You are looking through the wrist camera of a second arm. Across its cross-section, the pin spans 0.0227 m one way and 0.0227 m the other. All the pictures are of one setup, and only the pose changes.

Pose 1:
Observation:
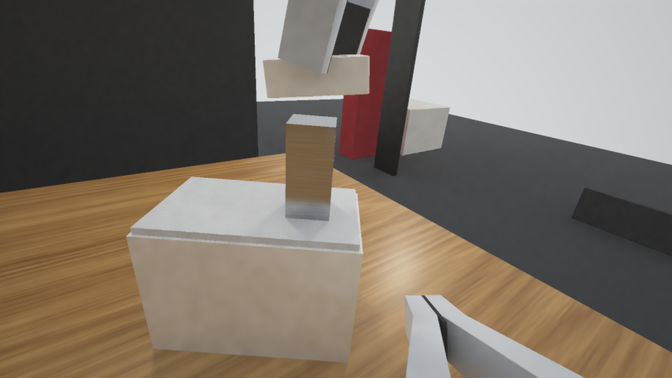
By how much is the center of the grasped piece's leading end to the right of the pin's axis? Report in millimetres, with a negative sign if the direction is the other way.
2
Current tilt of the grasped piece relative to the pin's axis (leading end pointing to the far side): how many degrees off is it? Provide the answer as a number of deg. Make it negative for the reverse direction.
0.0
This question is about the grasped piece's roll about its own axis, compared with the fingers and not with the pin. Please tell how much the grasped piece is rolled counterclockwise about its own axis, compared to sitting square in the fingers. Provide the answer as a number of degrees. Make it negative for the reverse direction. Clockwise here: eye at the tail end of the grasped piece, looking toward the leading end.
16.1
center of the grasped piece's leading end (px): (318, 90)
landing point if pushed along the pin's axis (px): (317, 120)

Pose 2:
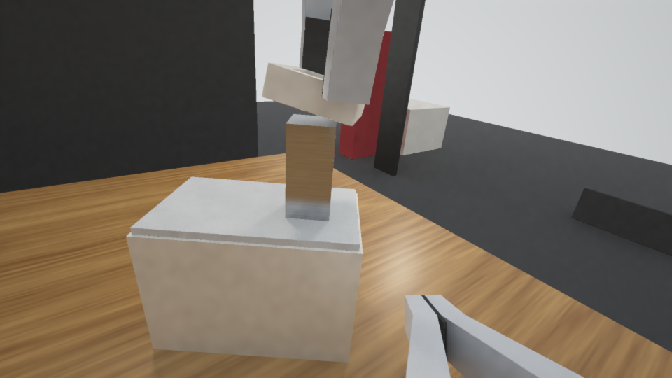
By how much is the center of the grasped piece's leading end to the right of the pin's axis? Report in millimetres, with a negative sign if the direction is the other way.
1
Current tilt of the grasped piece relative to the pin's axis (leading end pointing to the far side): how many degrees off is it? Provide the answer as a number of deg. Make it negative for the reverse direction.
-1.2
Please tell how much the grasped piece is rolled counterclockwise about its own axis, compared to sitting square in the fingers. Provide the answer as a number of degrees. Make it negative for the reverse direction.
-25.7
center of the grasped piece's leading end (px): (316, 107)
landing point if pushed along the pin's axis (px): (316, 119)

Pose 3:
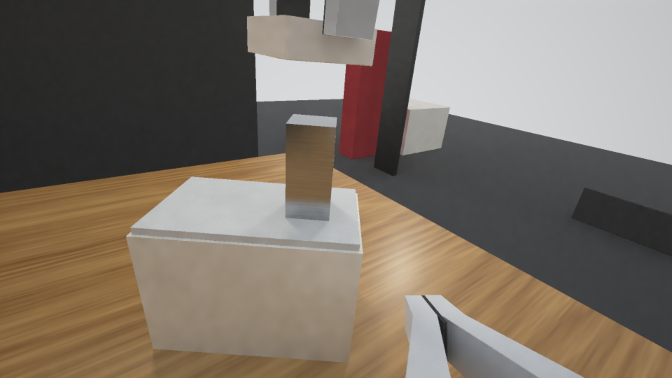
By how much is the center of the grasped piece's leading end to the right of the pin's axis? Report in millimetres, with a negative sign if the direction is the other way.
-3
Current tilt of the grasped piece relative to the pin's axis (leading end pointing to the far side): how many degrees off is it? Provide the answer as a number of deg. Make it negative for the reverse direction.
0.8
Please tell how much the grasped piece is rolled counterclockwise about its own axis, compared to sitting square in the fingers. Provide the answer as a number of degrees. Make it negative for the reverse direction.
0.0
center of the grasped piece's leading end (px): (308, 58)
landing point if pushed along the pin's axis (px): (306, 120)

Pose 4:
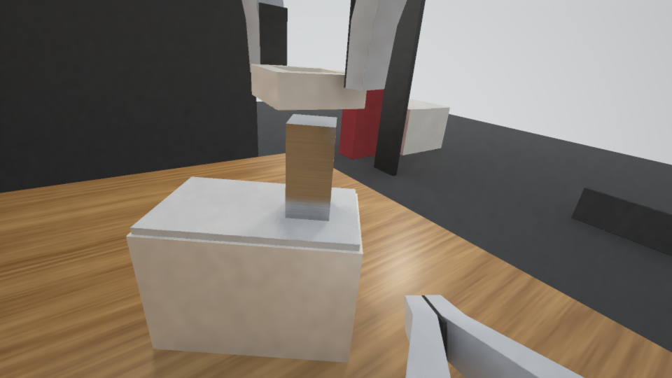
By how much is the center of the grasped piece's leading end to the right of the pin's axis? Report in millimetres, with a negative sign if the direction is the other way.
-4
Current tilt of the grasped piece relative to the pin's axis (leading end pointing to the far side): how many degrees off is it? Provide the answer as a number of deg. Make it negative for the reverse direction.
0.0
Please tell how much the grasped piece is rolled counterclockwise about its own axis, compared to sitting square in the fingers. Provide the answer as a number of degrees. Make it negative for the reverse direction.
-23.2
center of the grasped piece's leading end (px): (305, 101)
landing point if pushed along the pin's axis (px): (305, 119)

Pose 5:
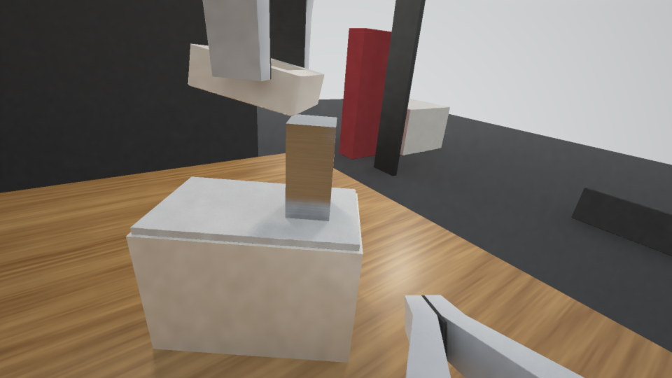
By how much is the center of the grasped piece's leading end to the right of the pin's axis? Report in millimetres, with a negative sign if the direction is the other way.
-23
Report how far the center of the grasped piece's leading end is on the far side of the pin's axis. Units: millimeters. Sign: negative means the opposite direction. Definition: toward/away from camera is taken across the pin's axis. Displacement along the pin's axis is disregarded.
-11
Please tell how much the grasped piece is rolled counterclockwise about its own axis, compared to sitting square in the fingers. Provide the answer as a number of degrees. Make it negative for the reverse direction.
-0.2
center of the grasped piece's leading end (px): (261, 95)
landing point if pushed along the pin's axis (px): (261, 123)

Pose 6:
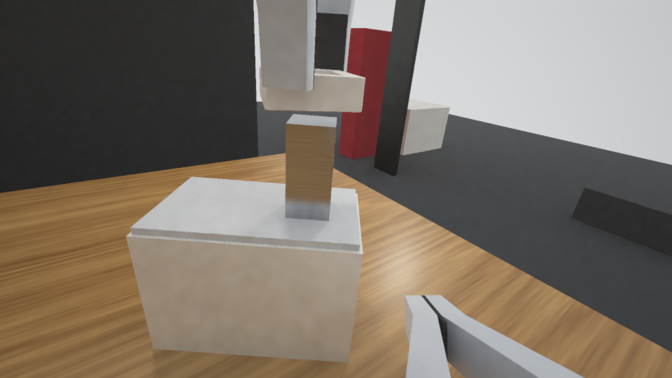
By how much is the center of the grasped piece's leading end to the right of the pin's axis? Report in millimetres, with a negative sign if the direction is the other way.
-3
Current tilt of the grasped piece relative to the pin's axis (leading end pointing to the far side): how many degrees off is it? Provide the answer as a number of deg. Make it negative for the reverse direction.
0.0
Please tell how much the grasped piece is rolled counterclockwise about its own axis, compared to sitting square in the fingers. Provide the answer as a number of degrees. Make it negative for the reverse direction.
28.3
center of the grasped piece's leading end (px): (307, 102)
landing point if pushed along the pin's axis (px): (306, 119)

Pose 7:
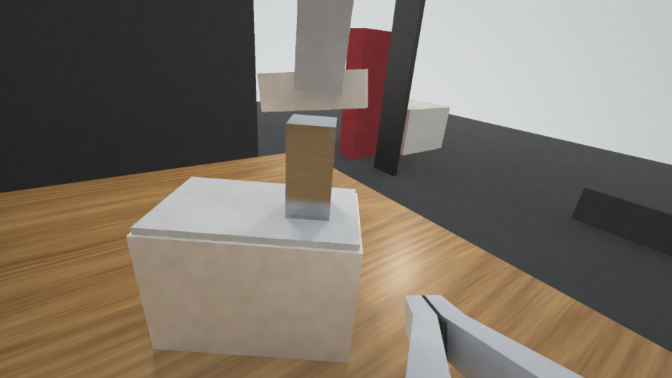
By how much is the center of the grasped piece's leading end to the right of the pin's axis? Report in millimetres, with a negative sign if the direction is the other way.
2
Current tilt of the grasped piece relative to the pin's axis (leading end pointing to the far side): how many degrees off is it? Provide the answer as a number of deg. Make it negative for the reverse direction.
-4.2
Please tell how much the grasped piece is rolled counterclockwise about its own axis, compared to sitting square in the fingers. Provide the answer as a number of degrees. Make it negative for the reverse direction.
0.4
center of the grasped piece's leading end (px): (317, 105)
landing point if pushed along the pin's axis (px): (316, 124)

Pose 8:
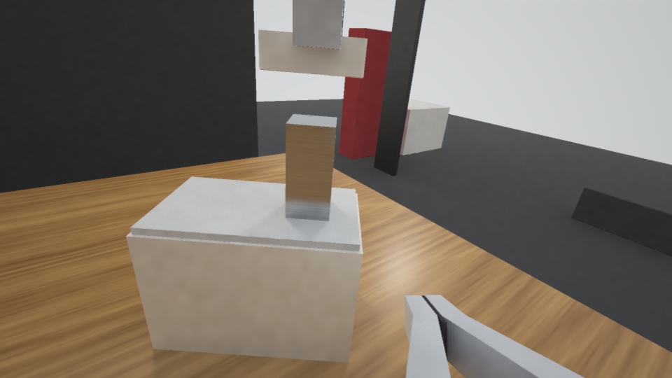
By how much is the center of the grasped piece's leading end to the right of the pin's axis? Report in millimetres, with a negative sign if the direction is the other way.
0
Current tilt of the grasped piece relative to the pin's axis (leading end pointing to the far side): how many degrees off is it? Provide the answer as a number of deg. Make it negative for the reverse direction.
0.0
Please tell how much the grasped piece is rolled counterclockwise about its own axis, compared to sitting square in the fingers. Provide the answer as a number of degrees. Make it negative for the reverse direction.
0.0
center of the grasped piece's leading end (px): (315, 70)
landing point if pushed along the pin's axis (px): (313, 120)
